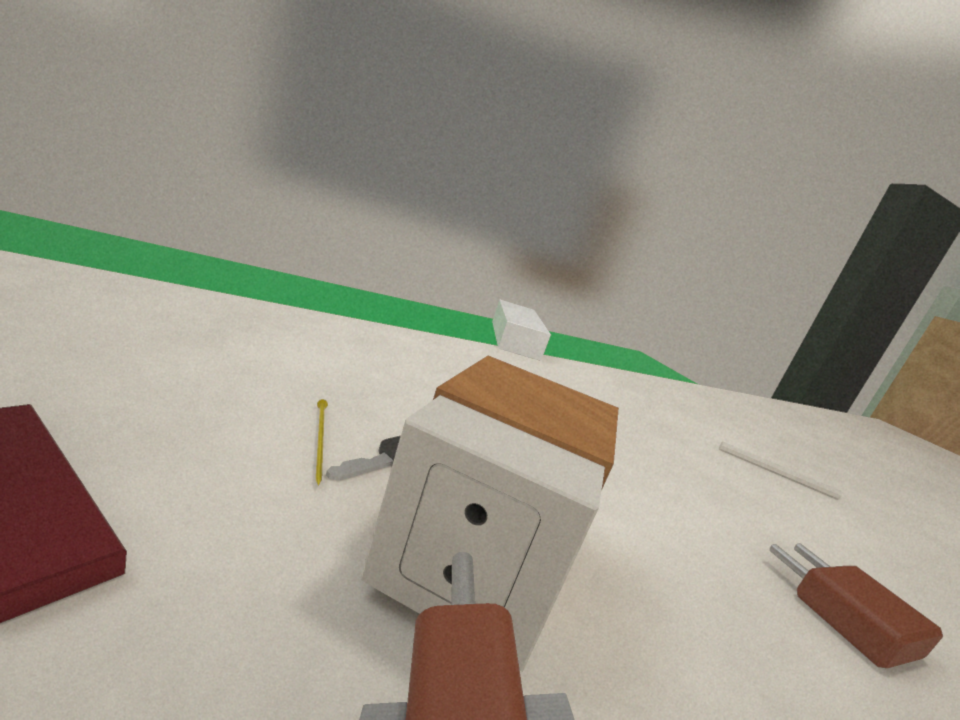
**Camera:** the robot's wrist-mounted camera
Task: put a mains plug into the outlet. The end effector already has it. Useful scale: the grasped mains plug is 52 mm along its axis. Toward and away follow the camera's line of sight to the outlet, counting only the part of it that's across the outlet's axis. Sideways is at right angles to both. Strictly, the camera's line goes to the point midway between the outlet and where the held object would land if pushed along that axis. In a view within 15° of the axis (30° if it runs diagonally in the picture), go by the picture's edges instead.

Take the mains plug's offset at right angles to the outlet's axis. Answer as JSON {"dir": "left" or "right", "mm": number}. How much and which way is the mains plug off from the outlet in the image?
{"dir": "right", "mm": 5}
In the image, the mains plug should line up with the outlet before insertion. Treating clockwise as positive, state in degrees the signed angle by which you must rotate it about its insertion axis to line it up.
+18°
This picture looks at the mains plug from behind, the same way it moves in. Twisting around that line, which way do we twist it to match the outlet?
Clockwise.
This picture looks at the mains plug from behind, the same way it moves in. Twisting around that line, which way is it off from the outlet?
Counterclockwise.
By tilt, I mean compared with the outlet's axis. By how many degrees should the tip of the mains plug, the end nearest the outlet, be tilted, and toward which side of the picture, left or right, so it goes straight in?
21° to the right
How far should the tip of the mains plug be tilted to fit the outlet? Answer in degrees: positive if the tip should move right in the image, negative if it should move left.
+21°
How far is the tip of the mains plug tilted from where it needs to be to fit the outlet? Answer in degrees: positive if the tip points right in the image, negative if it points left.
-21°
